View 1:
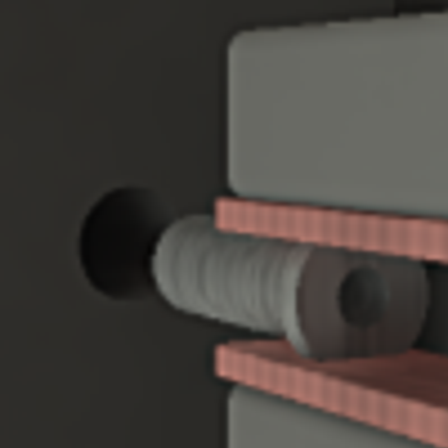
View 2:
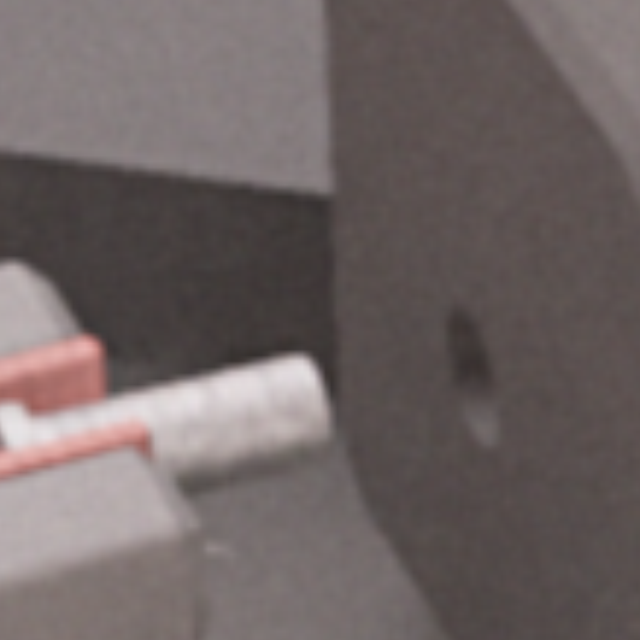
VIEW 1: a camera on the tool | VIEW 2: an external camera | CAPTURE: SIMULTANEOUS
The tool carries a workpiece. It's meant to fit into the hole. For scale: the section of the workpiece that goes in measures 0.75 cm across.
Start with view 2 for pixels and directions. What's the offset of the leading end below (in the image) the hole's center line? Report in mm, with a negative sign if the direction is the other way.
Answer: -0.2
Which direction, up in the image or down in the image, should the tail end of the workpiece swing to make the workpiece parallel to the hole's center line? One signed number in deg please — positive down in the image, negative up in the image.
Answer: 0
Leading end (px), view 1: (197, 263)
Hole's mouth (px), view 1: (131, 244)
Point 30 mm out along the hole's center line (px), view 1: (328, 283)
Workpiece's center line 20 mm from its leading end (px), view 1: (344, 293)
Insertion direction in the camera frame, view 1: [-0.42, 0.00, 0.91]
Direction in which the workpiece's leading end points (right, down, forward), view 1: [-0.42, 0.00, 0.91]
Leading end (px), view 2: (311, 410)
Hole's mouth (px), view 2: (472, 375)
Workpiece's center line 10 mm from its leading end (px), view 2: (172, 443)
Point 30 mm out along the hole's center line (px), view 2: (56, 473)
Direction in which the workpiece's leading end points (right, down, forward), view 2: [0.91, -0.25, 0.33]
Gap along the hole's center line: 11.5 mm
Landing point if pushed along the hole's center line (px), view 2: (470, 373)
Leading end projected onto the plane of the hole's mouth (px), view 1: (133, 249)
